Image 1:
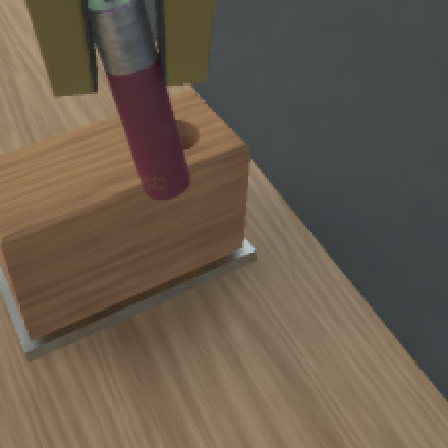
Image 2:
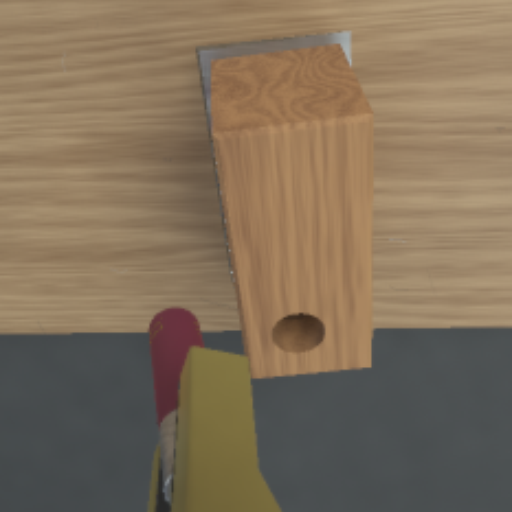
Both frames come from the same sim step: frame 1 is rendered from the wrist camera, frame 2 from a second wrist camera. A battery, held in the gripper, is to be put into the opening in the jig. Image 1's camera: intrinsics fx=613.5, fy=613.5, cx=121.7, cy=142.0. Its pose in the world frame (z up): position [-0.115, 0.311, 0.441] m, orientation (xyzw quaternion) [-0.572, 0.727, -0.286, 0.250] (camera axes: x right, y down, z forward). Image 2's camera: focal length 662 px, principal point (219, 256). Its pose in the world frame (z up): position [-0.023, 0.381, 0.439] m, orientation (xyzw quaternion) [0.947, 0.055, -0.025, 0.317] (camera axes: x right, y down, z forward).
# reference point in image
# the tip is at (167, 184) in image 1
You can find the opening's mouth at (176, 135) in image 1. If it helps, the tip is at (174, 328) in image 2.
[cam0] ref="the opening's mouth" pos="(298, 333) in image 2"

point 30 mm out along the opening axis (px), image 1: (173, 36)
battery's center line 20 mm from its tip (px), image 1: (144, 109)
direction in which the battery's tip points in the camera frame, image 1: [0.26, 0.79, 0.56]
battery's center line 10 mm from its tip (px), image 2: (178, 356)
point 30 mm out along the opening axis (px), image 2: (314, 437)
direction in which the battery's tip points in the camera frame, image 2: [-0.15, -0.45, 0.88]
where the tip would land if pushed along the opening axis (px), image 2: (176, 292)
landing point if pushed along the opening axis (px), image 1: (168, 221)
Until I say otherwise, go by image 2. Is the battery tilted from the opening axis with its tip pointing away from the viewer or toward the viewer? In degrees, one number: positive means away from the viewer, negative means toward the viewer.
8.5
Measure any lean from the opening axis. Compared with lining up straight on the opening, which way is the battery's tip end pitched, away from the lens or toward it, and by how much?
Away from the lens, 8.5°
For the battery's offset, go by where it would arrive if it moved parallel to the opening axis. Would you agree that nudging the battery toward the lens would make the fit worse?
Yes
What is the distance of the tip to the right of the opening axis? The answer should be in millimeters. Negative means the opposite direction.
-27.2
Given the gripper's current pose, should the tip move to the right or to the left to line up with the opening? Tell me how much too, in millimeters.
right, 27.2 mm
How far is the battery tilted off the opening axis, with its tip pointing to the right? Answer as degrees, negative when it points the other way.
-8.3
